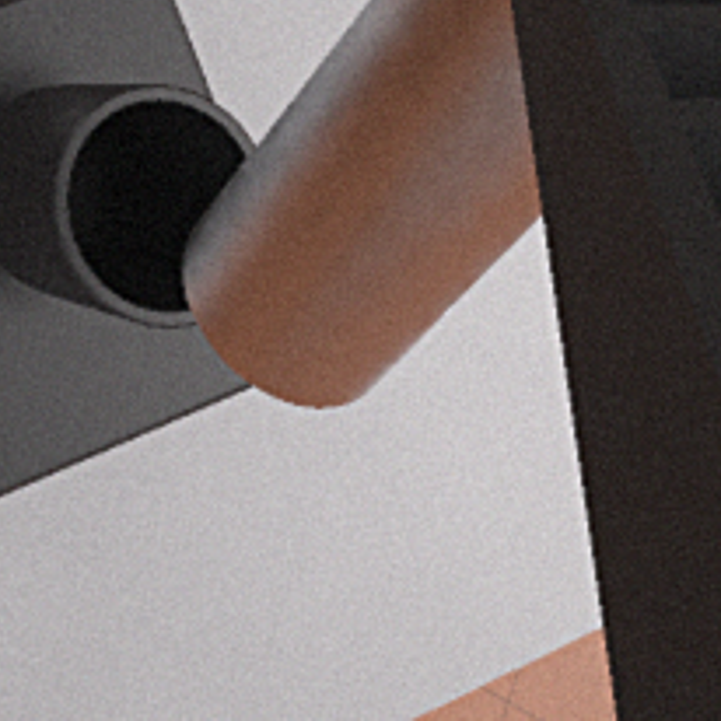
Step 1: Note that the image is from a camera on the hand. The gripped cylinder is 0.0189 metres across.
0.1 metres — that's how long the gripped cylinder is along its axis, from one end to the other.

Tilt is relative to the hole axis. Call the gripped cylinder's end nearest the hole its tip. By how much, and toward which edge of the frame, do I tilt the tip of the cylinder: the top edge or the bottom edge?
32.1° toward the top edge
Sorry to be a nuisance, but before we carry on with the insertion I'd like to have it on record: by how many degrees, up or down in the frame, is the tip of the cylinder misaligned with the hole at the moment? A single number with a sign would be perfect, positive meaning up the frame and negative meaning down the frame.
-32.1°
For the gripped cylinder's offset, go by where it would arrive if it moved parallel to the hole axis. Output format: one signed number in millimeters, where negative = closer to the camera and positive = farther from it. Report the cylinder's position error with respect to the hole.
2.8
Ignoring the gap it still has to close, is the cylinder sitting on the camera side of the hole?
No
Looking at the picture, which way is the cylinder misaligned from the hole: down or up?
Down
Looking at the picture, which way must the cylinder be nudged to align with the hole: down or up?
Up
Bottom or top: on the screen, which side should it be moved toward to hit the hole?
top
